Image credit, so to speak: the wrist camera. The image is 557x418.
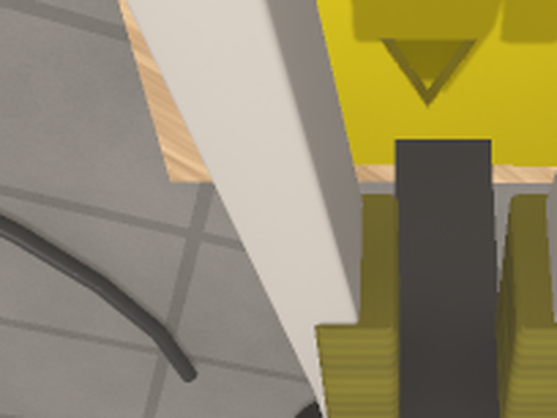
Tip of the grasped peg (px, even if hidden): (441, 157)
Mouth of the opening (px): (428, 63)
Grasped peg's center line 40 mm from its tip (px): (447, 380)
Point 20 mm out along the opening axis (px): (429, 159)
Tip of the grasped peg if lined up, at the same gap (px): (429, 146)
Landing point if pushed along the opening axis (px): (440, 75)
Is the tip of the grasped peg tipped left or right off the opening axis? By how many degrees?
0°
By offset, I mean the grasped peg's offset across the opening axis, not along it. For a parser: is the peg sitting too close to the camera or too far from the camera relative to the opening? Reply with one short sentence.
It is too far from the camera.
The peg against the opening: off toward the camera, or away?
away
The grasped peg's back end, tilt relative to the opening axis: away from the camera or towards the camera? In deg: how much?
0°
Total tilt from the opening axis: 0°
